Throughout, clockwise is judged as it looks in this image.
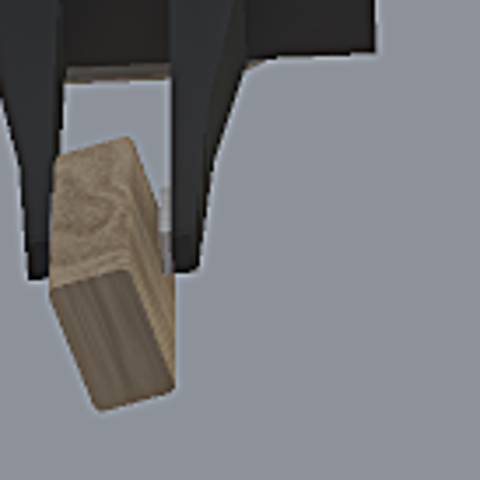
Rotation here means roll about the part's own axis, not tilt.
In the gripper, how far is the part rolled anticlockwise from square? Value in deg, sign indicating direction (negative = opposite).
15
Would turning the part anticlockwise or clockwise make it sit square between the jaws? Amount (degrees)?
15° clockwise
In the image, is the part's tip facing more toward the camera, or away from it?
Toward
